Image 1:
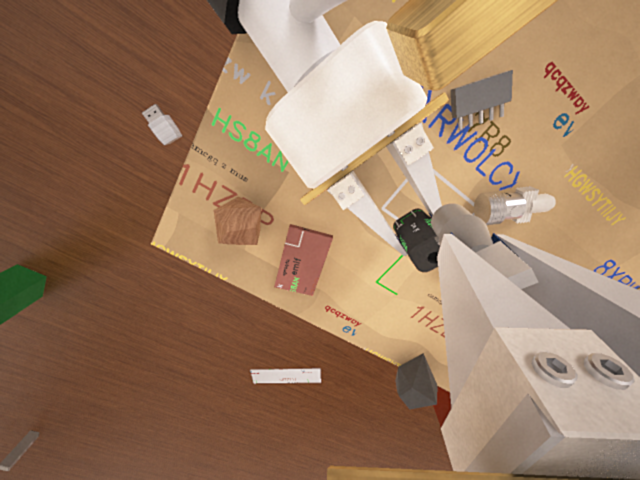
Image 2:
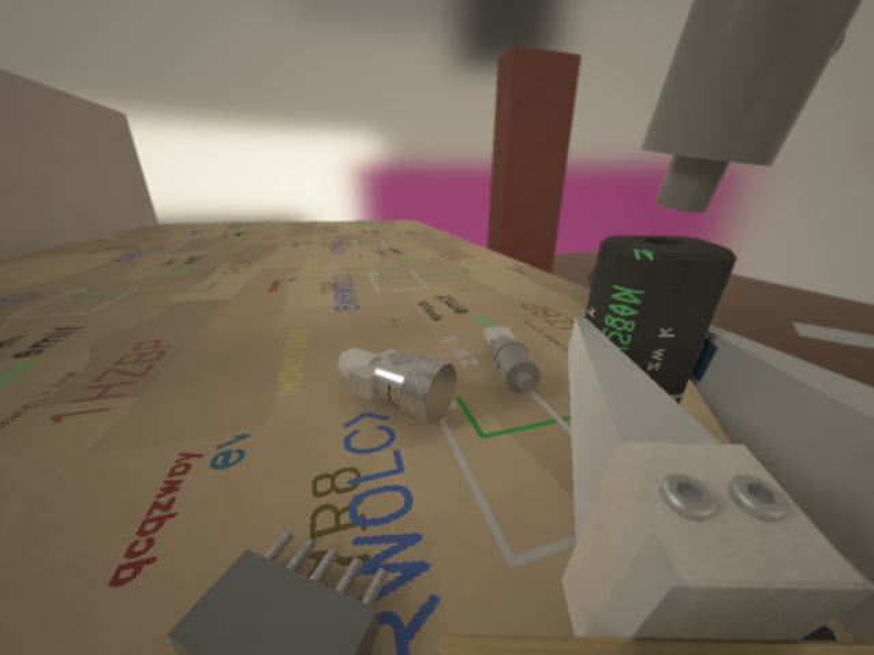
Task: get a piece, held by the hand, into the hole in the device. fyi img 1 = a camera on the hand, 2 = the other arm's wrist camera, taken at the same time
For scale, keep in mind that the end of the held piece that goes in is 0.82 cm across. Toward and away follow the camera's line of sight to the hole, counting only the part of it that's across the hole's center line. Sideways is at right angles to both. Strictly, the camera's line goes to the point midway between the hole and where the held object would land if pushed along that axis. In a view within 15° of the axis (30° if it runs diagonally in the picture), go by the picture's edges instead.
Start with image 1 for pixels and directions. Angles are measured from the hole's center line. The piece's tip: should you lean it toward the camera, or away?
toward

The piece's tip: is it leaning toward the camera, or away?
away

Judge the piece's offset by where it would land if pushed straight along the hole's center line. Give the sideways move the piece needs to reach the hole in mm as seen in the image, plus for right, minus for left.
-21.3 mm

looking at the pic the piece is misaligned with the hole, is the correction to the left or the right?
to the left

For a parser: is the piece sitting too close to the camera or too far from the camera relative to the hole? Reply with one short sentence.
It is too close to the camera.
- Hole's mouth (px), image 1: (434, 258)
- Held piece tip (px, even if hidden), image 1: (445, 215)
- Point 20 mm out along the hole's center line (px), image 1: (446, 274)
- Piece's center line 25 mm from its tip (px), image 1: (459, 231)
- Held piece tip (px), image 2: (679, 207)
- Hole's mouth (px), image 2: (662, 241)
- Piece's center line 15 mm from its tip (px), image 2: (723, 106)
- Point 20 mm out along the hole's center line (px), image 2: (686, 158)
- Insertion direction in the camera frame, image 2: [0.00, 0.89, 0.46]
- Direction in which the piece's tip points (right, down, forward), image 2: [-0.10, 0.84, 0.53]
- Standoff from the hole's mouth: 12.3 mm
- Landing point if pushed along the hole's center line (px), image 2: (659, 274)
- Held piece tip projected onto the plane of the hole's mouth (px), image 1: (437, 209)

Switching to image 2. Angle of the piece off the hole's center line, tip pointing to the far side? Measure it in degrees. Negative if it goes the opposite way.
1.1
